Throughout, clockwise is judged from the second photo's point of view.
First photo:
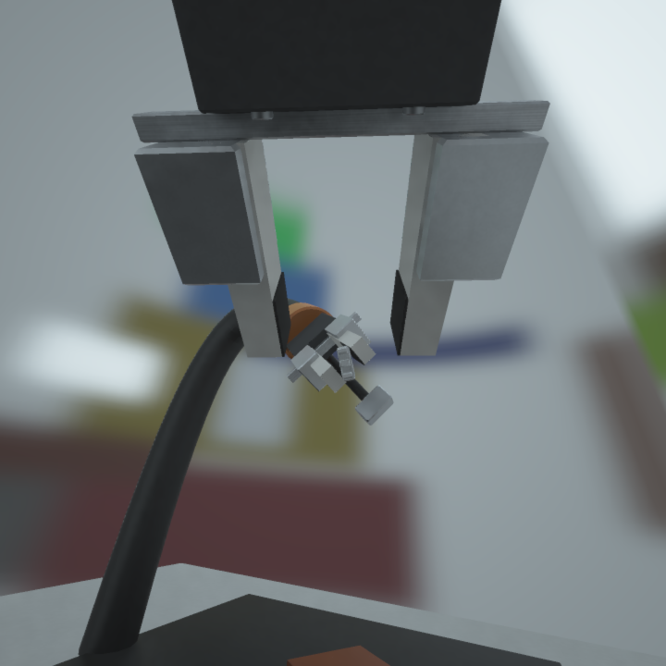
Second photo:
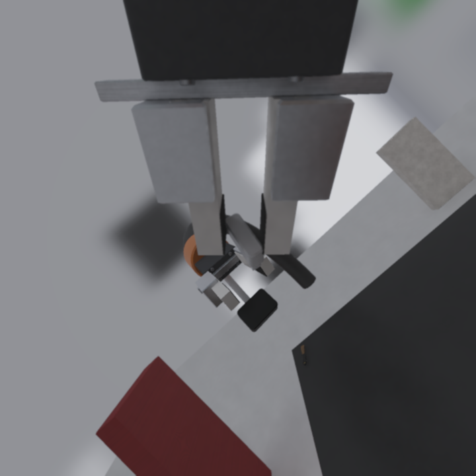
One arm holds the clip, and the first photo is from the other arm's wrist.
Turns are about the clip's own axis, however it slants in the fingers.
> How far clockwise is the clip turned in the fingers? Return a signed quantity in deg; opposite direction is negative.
-32
